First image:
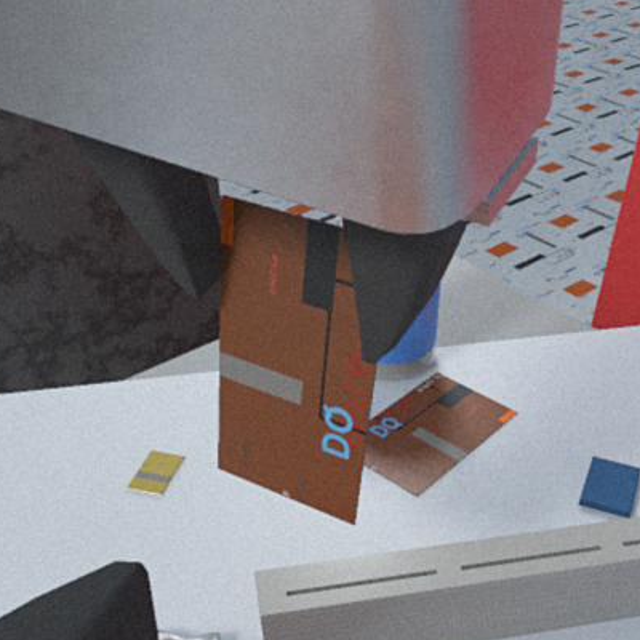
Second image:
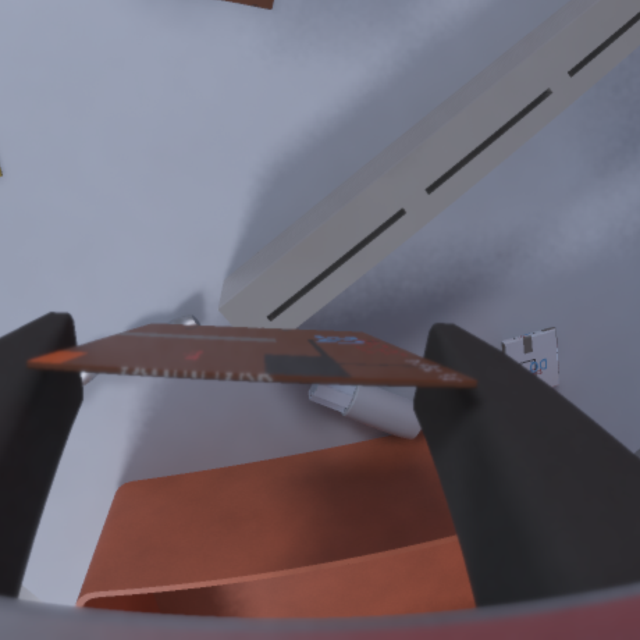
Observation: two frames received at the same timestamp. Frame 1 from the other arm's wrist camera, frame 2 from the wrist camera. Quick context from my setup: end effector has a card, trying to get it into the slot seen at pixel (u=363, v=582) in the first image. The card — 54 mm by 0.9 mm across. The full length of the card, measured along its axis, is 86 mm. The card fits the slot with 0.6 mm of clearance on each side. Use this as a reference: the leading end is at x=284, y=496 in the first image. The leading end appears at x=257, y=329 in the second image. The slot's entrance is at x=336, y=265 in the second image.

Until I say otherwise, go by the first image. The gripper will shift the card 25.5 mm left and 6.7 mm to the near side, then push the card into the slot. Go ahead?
No. That move goes the wrong way. Tilt the card's tail end 7° left and 13° to the near side, pivoting on its leading end. Roll it 42° counterclockwise, as seen from its tail end. Shift the card 25.5 mm right and 6.7 mm to the near side. Then guide it straight in.
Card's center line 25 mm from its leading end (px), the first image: x=289, y=426
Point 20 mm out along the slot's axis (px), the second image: x=345, y=280
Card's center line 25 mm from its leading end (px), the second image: x=256, y=336
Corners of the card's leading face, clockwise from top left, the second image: x=157, y=323, x=356, y=331, x=356, y=335, x=157, y=326
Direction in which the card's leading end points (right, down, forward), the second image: [0.06, -0.03, 1.00]
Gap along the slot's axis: 38.0 mm
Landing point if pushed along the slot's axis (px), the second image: x=256, y=290
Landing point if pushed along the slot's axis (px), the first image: x=291, y=572
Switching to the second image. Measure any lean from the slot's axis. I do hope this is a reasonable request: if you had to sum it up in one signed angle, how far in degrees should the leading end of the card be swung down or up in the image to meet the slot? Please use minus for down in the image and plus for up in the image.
+15°
